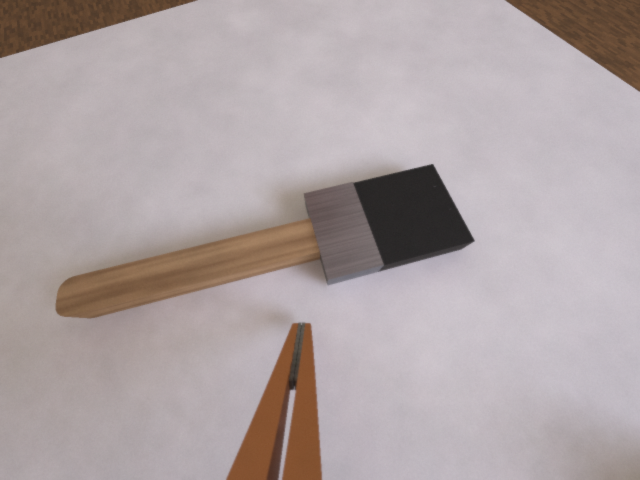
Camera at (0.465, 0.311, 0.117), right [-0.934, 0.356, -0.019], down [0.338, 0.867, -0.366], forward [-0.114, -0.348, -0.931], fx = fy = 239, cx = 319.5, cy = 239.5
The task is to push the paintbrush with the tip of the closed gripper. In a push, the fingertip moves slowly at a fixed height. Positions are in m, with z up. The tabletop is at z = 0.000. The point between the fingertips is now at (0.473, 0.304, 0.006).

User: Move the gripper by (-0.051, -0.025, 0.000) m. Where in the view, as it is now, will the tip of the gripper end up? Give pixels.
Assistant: (381, 238)

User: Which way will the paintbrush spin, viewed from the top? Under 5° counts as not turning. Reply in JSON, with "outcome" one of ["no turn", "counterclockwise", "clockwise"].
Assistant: {"outcome": "counterclockwise"}
